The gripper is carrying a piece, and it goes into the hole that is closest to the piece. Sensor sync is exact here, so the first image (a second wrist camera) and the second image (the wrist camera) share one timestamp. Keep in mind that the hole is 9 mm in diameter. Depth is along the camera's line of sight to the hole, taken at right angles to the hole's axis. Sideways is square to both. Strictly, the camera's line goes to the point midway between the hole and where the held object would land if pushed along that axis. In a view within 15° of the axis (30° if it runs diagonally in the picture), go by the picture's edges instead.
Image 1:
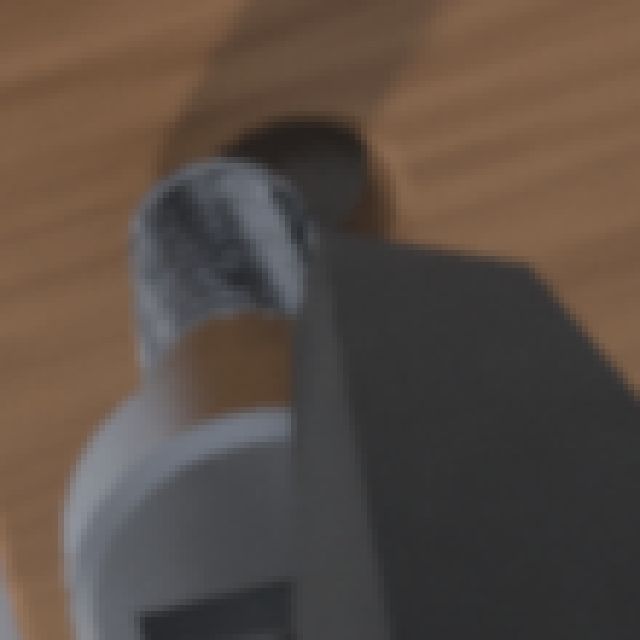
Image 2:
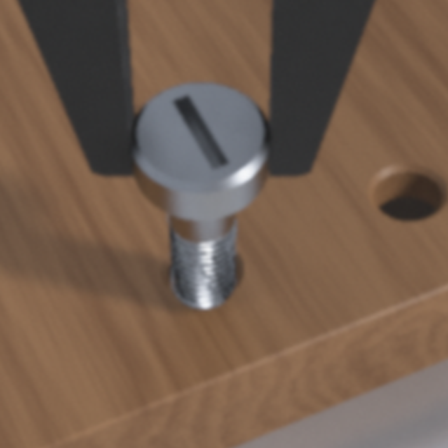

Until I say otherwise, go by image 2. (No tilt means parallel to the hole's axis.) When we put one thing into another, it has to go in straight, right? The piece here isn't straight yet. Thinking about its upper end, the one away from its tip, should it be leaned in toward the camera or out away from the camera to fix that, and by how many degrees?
Out away from the camera, 9 degrees.
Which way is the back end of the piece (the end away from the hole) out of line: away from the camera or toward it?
Toward it
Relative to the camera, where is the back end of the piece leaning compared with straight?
Toward the camera
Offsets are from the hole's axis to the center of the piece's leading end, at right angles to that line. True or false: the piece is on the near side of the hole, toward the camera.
True
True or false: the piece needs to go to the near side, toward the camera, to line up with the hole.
False
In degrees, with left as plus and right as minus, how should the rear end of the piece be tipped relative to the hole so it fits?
+2°
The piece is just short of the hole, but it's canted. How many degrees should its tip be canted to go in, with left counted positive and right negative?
-2°
